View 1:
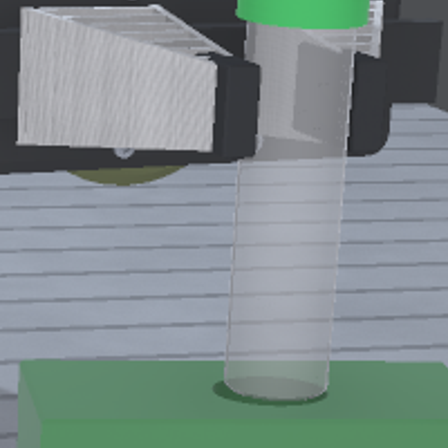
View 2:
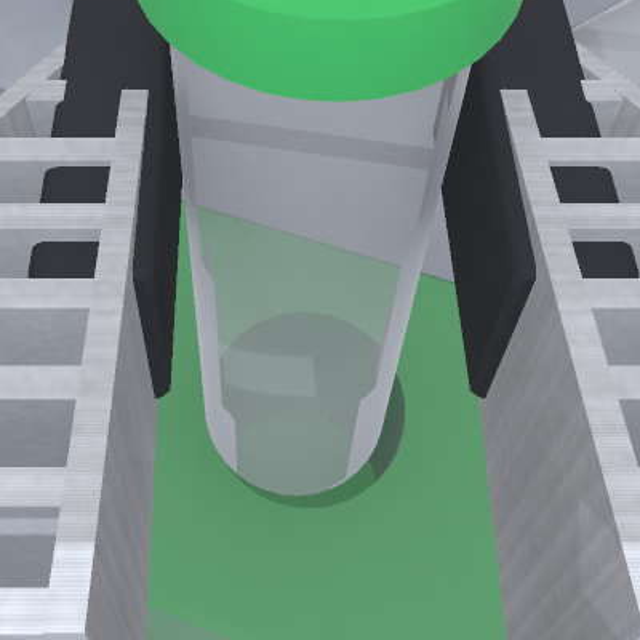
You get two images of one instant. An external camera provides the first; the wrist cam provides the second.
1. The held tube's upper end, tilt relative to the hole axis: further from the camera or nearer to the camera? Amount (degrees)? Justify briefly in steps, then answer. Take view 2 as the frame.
Tip at x=293, y=406
50 mm back along its center line: x=308, y=195
If it were straight, that would be at x=308, y=212
The difference has a component of 16.8 px further from the camera
At about 9.19 px/mm, that's 16.8 / 9.19 = 1.8 mm
Its upper end leans asin(1.8 / 50) = 2° that way, so its tip points nearer to the camera
Answer: further, 2°

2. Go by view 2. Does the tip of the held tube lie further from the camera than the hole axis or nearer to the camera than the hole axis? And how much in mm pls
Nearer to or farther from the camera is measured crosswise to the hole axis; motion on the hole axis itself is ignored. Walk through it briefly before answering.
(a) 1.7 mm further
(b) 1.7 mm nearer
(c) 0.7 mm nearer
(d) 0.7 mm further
View 2: tip at x=293, y=406, hole at x=306, y=404
View 1: tip at x=275, y=387, hole at x=269, y=390
Let g be the gap along the axis, d the offset away from view 2's camera, and s the offset to the right in view 2
s ≈ -1.6 mm
In view 2 it looks -0.5 mm out along the axis: 0.35 g + 0.94 d + 0.01 s = -0.5
In view 1 it looks 0.8 mm out along the axis: 0.97 g - 0.23 d - 0.1 s = 0.8
Solving: g = 0.5 mm, d = -0.7 mm
Answer: c

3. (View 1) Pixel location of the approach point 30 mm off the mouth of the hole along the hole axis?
x=277, y=258

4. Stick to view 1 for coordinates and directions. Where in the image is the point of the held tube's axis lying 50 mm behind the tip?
x=291, y=166

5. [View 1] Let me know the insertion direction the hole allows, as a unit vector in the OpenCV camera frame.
[-0.04, 0.93, 0.36]

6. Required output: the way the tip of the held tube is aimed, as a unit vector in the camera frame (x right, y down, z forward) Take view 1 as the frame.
[-0.05, 0.92, 0.39]

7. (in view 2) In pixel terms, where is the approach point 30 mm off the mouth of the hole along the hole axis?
x=316, y=304

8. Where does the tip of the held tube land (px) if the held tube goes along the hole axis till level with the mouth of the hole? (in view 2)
x=293, y=407

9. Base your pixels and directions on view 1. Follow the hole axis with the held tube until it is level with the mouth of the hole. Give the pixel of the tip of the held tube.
x=275, y=389
